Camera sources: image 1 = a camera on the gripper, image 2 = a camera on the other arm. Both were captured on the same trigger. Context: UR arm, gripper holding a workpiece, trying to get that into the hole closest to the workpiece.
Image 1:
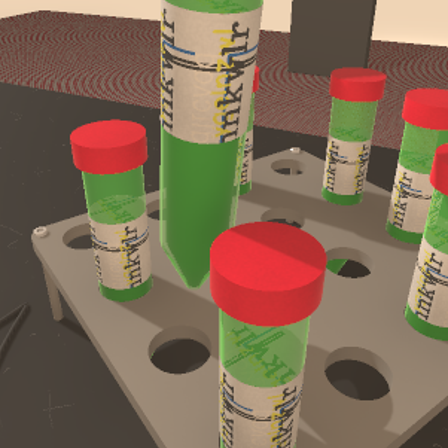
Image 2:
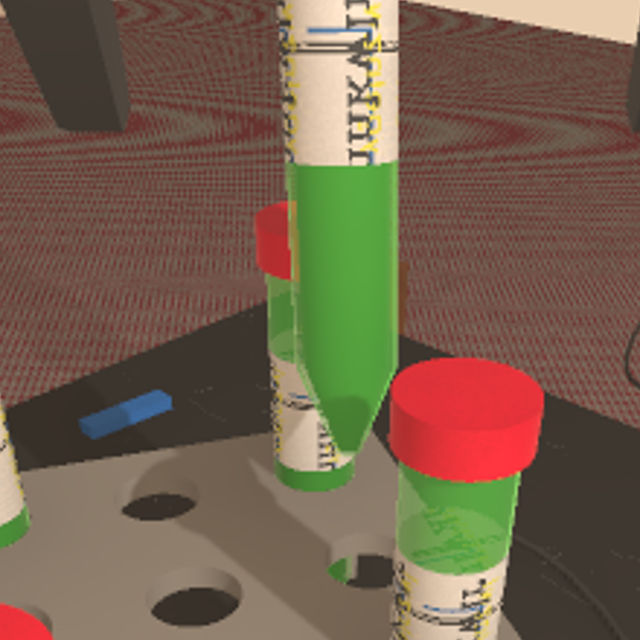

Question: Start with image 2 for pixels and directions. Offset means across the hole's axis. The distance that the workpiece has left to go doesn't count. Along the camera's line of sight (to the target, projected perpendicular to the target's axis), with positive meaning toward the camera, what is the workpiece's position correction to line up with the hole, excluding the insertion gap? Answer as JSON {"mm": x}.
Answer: {"mm": 1.7}
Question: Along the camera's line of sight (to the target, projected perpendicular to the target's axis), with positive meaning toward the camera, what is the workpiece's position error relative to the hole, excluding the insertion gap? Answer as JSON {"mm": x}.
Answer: {"mm": -1.7}
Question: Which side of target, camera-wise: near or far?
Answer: Far.
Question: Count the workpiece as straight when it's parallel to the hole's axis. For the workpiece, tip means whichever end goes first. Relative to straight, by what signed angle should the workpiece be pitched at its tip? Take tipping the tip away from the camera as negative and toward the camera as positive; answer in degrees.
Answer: -9.5°
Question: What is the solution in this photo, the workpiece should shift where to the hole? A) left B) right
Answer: B
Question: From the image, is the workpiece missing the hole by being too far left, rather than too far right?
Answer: Yes
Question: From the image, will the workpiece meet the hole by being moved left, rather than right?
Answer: No
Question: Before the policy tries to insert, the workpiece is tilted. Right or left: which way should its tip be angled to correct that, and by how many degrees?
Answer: Left, 2.2 degrees
